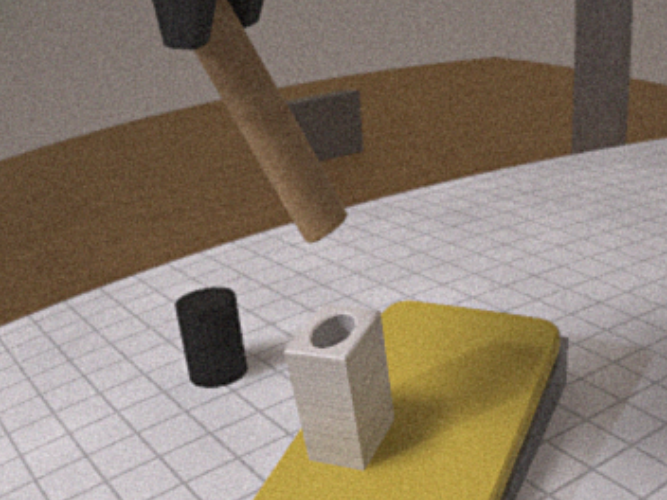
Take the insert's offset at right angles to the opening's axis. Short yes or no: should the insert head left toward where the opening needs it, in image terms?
Yes

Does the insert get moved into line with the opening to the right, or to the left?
left

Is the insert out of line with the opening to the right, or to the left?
right

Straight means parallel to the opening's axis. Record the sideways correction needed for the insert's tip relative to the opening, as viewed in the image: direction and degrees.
Left, 19°

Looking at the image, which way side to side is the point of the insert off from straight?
Right

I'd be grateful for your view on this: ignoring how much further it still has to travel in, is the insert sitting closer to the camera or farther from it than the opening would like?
farther

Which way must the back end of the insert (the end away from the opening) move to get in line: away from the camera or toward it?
Toward it

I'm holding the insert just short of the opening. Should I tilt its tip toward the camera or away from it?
Away from the camera.

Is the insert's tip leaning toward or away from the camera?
It's leaning toward the camera.
